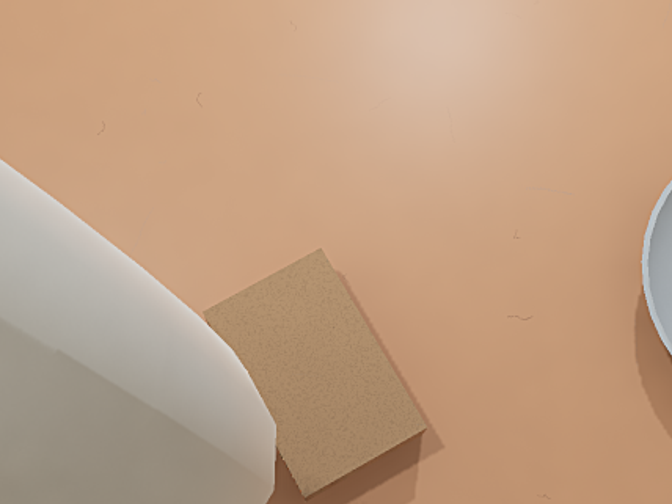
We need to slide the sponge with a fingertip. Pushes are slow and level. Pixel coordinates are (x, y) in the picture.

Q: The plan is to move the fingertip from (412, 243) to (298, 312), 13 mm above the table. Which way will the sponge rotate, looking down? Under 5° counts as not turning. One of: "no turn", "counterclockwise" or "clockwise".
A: counterclockwise
